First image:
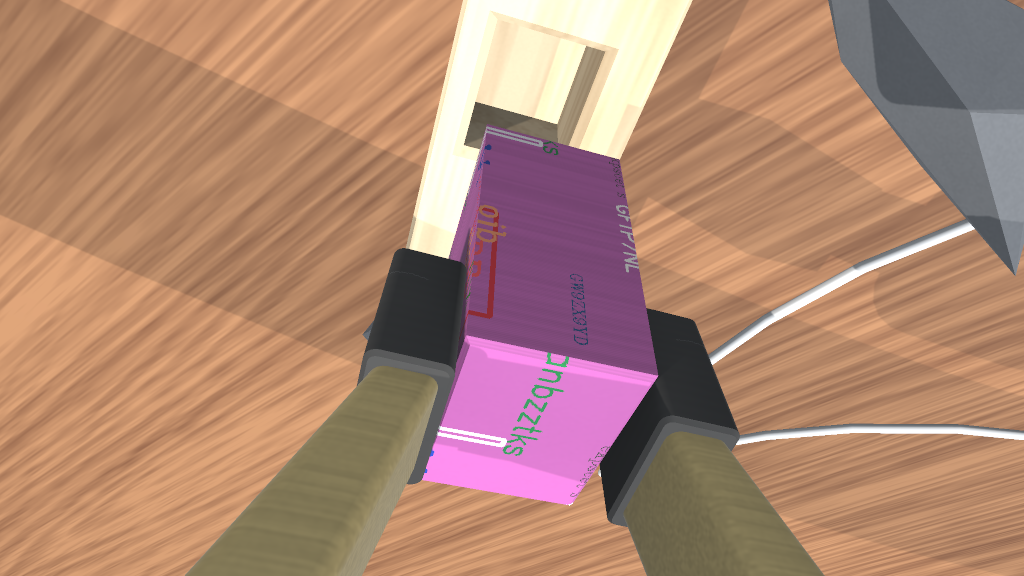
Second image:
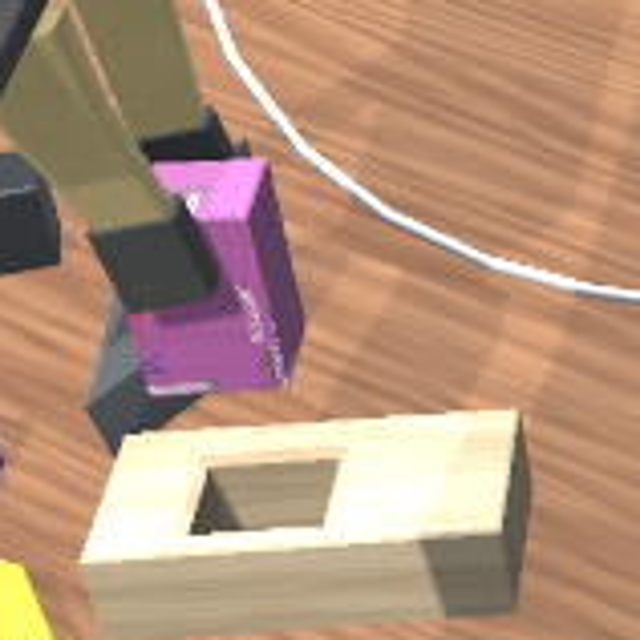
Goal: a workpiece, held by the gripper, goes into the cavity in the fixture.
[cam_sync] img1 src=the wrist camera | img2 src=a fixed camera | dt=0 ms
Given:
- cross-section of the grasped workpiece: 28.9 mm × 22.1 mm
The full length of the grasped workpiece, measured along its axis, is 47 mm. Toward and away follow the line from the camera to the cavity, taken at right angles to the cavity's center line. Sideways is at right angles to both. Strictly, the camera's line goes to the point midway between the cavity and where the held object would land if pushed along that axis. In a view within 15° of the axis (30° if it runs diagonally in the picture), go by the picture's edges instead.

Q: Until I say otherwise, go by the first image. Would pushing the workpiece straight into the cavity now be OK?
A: Yes. It's lined up and straight, so slide it straight in.
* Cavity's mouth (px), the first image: (530, 105)
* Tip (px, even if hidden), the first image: (528, 210)
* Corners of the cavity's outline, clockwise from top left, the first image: (497, 23), (606, 55), (559, 175), (462, 149)
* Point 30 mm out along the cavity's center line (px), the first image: (529, 183)
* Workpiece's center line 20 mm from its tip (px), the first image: (527, 288)
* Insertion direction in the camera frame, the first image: [0.03, -0.67, 0.74]
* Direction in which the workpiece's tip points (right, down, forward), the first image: [0.02, -0.67, 0.74]
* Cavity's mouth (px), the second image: (263, 490)
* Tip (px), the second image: (231, 362)
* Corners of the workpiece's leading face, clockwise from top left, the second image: (176, 336), (303, 328), (286, 388), (155, 396)
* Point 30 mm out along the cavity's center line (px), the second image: (237, 390)
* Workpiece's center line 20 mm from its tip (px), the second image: (212, 290)
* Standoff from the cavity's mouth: 38.2 mm
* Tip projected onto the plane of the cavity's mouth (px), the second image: (264, 490)
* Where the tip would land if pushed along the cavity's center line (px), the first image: (530, 106)
